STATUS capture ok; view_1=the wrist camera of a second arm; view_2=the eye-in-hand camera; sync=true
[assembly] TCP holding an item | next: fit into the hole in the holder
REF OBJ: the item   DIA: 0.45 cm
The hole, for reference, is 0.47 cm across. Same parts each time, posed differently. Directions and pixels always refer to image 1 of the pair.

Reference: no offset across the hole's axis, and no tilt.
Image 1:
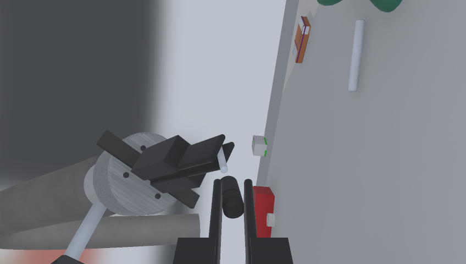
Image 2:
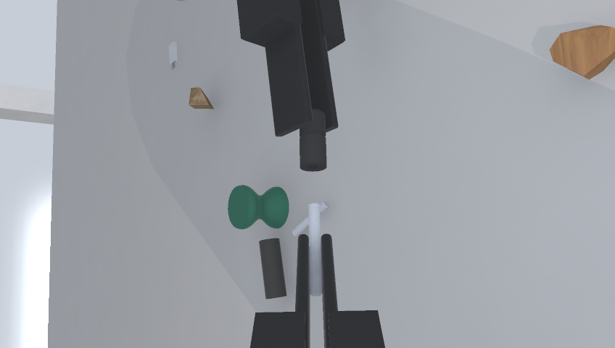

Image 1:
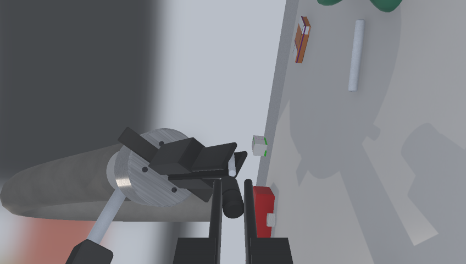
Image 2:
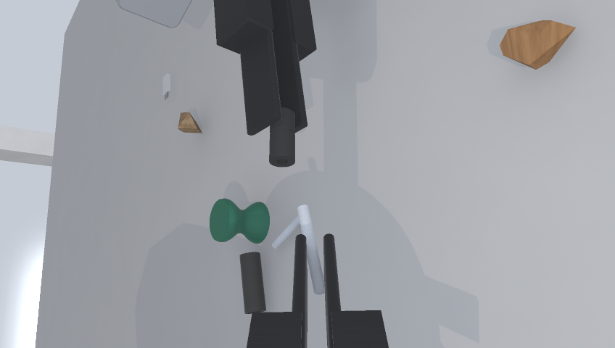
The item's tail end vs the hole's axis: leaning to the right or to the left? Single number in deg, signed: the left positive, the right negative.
-5
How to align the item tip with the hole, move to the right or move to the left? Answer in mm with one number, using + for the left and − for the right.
4
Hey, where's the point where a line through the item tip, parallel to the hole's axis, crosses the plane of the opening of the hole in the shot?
(237, 192)
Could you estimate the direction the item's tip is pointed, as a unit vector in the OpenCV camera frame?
[0.03, 0.29, -0.96]

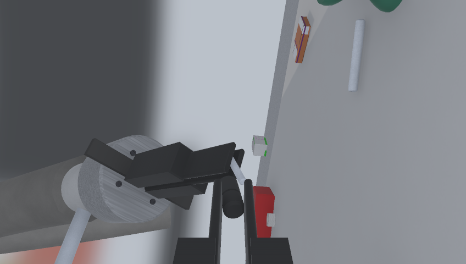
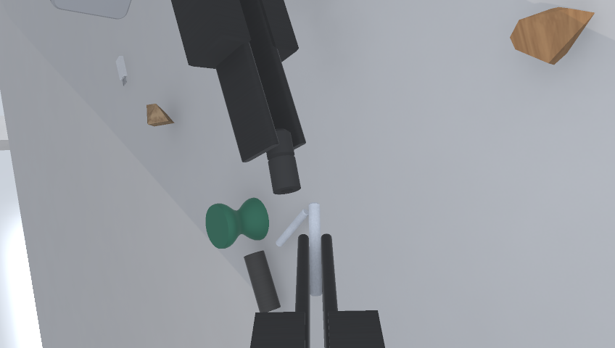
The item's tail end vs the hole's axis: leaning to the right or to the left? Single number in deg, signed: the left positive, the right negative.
8
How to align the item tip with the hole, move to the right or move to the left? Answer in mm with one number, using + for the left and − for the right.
9
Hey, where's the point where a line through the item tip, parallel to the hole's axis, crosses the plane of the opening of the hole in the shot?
(245, 188)
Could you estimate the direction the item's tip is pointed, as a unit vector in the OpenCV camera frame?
[0.30, 0.47, -0.83]
